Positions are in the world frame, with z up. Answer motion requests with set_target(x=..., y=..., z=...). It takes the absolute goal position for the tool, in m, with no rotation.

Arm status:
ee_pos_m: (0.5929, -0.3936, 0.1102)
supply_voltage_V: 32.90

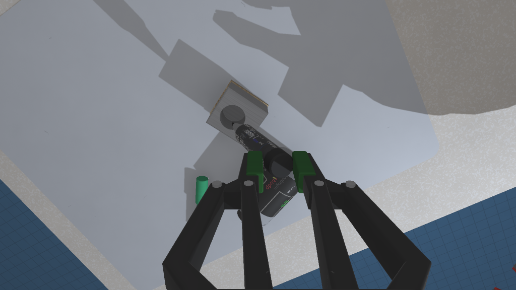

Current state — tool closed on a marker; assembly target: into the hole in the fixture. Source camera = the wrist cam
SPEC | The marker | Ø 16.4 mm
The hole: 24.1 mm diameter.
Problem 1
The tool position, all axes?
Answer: (0.5929, -0.3936, 0.1102)
